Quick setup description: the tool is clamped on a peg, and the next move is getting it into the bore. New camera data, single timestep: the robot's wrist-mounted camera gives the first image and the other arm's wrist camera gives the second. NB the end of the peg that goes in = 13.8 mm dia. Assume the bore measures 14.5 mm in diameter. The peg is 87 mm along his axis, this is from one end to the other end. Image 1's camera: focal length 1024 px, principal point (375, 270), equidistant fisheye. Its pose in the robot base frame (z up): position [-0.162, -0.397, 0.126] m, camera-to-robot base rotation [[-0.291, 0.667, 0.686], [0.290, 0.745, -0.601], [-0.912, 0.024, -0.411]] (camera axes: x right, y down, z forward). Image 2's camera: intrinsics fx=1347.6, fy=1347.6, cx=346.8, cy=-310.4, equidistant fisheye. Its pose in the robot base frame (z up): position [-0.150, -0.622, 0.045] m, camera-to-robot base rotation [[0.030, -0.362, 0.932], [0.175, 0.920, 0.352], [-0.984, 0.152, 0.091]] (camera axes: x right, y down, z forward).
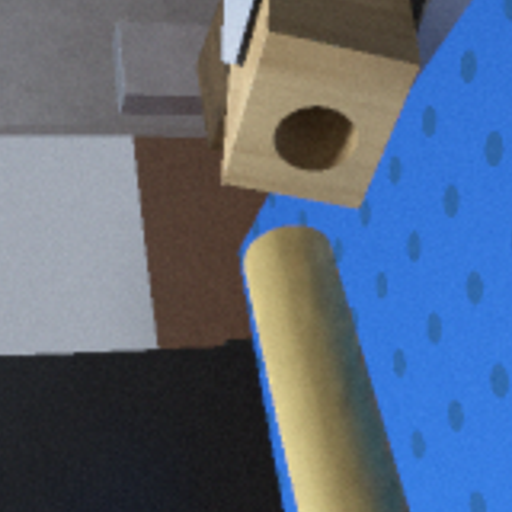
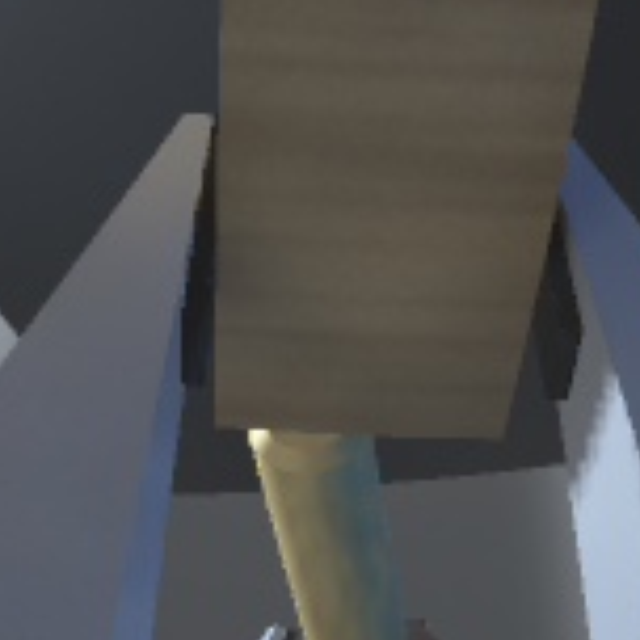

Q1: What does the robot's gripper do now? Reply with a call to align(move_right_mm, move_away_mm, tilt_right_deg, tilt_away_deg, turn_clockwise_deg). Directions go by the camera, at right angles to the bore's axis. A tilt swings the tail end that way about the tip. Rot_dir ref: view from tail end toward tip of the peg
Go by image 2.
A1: align(4.8, -1.8, -10, 1, 0)
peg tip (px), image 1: (285, 247)
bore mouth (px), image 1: (315, 139)
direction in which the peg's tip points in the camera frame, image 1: [-0.24, -0.73, 0.64]
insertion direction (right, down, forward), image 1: [-0.06, -0.73, 0.68]
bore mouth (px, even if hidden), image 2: (365, 284)
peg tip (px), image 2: (307, 416)
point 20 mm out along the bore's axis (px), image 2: (352, 404)
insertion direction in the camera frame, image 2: [0.07, -0.93, -0.36]
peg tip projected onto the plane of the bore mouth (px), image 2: (319, 268)
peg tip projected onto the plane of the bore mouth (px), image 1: (285, 142)
